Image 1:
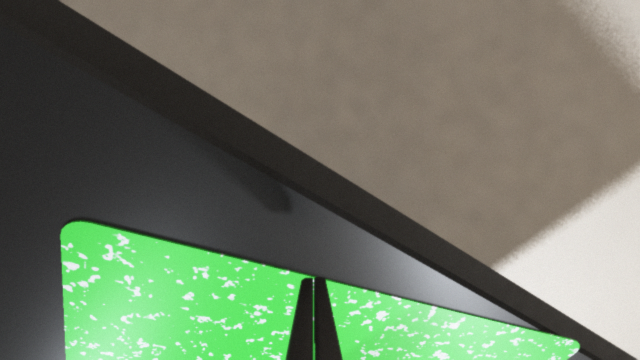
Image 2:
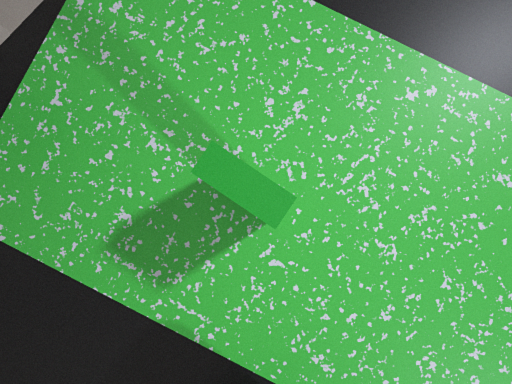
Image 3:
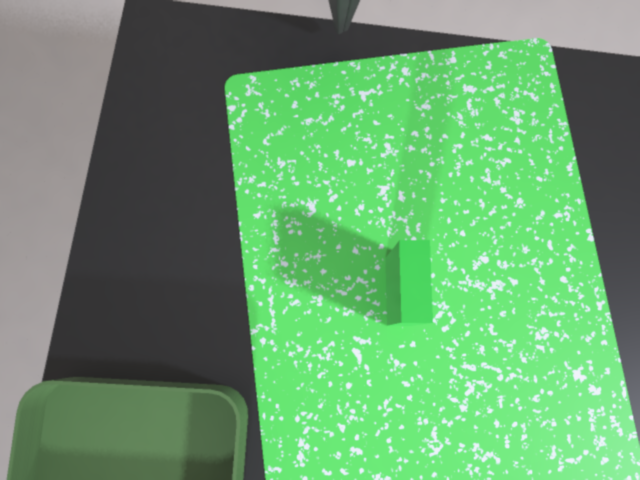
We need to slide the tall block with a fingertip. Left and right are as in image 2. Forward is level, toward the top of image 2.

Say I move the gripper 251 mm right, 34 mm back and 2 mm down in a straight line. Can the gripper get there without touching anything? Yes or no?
Yes
